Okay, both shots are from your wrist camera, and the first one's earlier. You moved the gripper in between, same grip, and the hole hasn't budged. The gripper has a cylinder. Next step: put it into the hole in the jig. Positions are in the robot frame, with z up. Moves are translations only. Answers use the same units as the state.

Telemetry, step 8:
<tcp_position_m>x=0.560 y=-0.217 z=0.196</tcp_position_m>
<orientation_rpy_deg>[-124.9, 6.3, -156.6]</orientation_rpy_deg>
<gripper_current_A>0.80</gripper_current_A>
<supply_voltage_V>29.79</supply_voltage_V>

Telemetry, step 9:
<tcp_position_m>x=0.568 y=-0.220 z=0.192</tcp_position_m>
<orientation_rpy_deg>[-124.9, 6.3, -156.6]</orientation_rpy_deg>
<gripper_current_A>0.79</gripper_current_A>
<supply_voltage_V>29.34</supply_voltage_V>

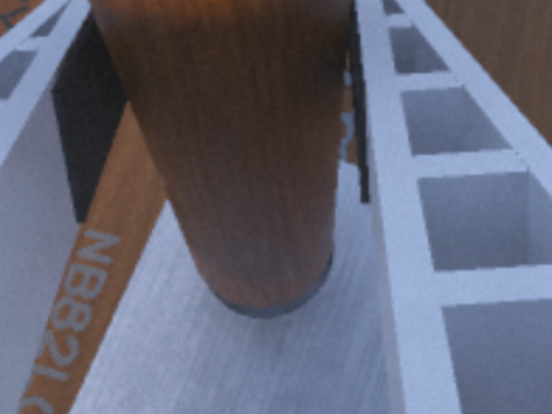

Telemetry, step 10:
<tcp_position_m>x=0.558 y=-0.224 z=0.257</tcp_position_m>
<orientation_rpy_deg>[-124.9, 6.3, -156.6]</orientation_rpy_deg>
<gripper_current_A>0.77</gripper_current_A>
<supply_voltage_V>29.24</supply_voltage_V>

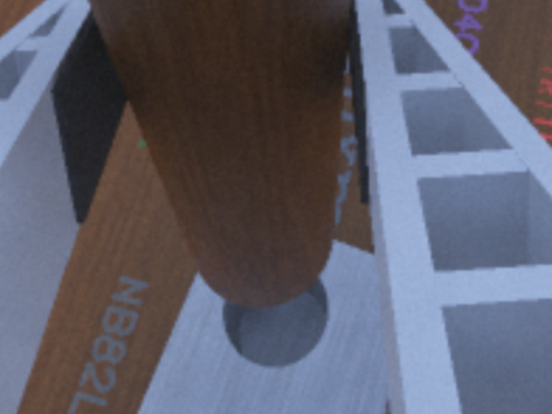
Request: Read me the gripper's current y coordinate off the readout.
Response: -0.224 m
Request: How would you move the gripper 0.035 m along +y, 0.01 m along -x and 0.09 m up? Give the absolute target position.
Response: x=0.548 y=-0.189 z=0.347
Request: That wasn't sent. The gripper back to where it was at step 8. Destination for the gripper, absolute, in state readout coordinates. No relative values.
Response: x=0.560 y=-0.217 z=0.196
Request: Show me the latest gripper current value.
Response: 0.77 A
